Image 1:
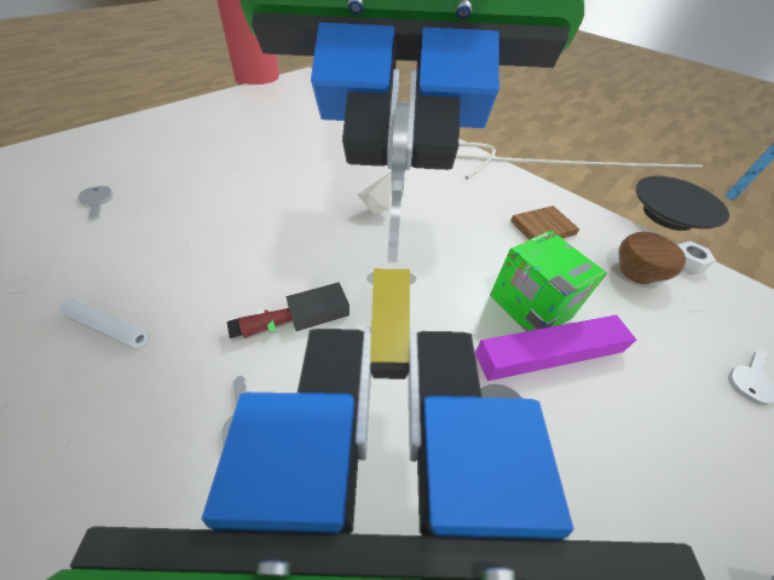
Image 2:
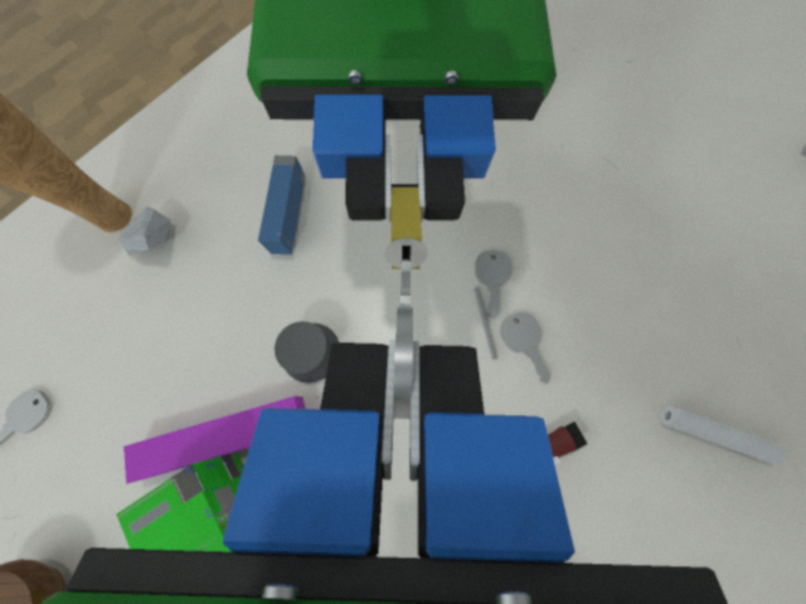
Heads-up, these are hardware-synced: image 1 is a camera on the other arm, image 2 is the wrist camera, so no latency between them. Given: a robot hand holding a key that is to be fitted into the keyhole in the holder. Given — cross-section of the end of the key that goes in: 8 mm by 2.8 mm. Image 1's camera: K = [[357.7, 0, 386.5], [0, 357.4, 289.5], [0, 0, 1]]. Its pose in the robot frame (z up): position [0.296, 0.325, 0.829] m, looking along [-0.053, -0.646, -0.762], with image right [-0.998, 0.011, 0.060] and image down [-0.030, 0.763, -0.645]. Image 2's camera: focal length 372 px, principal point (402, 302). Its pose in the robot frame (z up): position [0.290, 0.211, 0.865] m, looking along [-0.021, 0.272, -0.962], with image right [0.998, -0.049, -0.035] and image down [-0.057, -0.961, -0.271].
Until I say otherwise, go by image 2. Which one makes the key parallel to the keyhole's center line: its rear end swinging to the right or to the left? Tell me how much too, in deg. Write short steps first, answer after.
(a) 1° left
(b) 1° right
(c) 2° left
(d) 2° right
Leading end at (406, 262)
30 mm back along its center line: (404, 342)
If it were straight, that would be at (409, 348)
The difference has a component of 5.0 px to the left
At about 3.87 px/mm, that's 5.0 / 3.87 = 1.3 mm
Its rear end leans asin(1.3 / 30) = 2° that way, so its leading end points to the right
Answer: d
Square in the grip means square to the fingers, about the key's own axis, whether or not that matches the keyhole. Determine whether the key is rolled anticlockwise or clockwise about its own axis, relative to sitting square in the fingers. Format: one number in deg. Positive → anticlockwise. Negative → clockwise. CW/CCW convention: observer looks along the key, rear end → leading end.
0
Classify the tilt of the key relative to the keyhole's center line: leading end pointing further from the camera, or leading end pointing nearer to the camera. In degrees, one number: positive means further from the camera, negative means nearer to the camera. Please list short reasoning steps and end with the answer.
If it were straight, the key would be seen about 48° from end-on
It's seen about 43° from end-on
Its rear end leans 48 - 43 = 5° nearer to the camera, so its leading end points further from the camera
Answer: +5
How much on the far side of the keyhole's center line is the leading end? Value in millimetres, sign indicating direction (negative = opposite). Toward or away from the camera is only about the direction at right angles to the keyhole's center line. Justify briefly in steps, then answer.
Image 2: leading end at (406, 262), keyhole at (406, 254)
Image 1: leading end at (392, 261), keyhole at (391, 279)
Let g be the gap along the axis, d the offset away from image 2's camera, and s the offset to the right in image 2
s ≈ 0.0 mm
In image 2 it looks 2.6 mm out along the axis: 0.73 g + 0.68 d = 2.6
In image 1 it looks 5.0 mm out along the axis: 0.93 g - 0.37 d + 0.02 s = 5.0
Solving: g = 4.8 mm, d = -1.4 mm
Answer: -1.4
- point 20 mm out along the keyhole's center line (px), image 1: (392, 217)
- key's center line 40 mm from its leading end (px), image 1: (400, 139)
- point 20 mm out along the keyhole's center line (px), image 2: (408, 305)
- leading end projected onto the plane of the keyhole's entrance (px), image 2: (405, 251)
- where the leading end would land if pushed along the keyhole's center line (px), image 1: (391, 277)
